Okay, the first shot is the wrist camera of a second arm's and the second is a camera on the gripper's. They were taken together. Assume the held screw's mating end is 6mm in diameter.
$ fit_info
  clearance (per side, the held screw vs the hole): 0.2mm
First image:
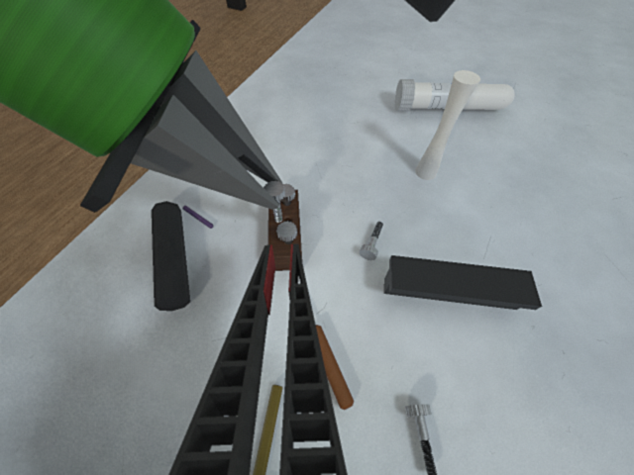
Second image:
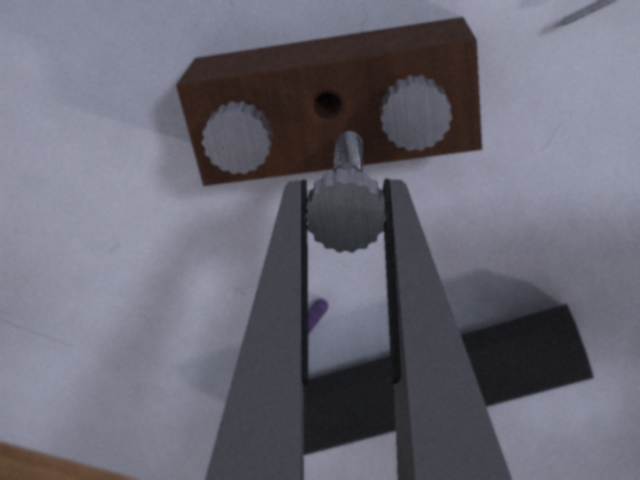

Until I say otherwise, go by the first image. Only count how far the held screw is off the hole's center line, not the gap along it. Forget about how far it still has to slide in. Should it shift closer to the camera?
No

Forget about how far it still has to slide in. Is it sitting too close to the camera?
Yes

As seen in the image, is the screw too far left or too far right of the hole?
Too far left

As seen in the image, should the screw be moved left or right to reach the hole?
Right

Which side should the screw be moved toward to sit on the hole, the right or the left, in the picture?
right
